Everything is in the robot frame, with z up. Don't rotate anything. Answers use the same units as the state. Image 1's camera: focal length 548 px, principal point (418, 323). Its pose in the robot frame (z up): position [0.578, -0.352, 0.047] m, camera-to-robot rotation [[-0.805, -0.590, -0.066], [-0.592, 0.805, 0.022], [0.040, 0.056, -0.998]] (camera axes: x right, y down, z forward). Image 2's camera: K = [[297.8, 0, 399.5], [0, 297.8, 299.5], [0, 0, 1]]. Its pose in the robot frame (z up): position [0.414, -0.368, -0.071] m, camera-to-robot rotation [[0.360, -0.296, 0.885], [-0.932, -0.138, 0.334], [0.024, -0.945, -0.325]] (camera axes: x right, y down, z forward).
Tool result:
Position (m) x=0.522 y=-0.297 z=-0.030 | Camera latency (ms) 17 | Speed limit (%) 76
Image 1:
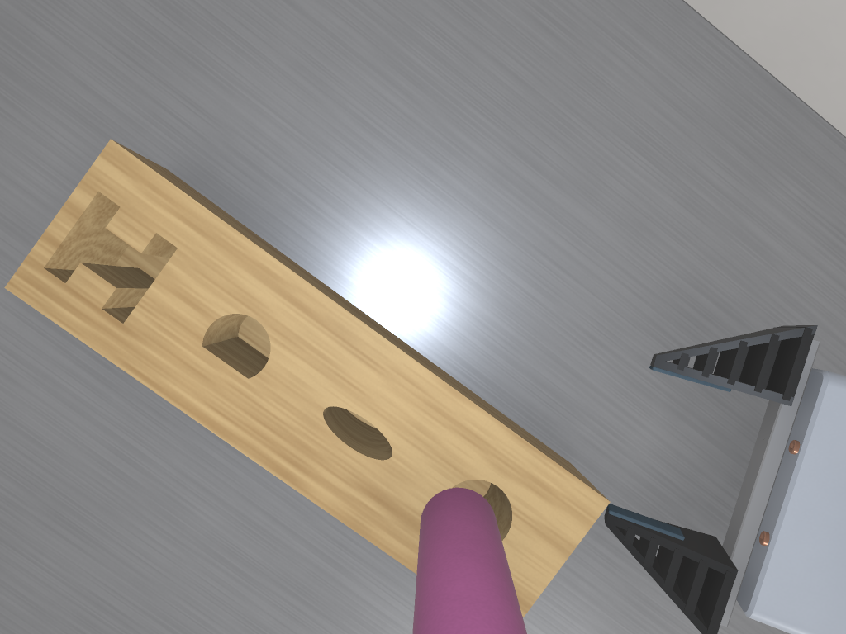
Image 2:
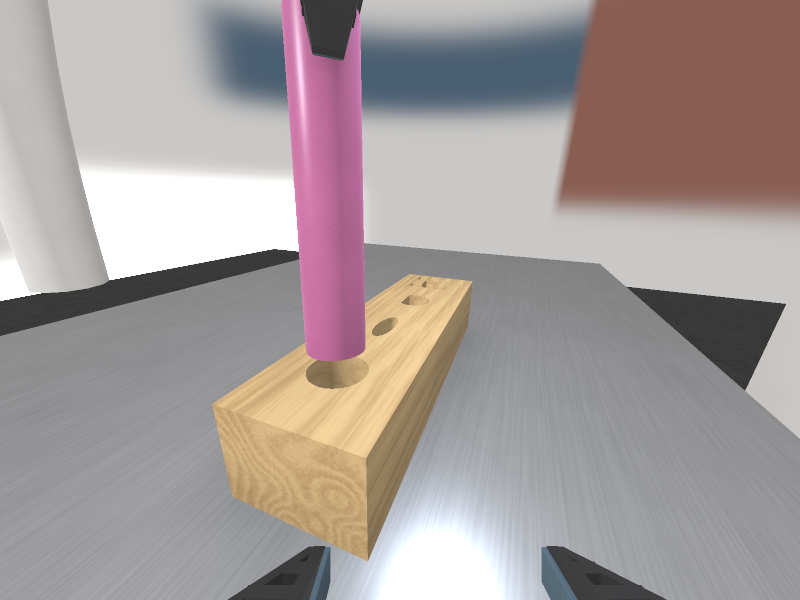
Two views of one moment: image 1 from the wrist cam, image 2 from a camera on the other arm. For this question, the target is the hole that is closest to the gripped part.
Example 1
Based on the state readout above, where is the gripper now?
x=0.522 y=-0.297 z=-0.030

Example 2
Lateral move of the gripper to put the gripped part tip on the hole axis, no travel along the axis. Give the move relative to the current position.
x=-0.006 y=-0.004 z=0.000
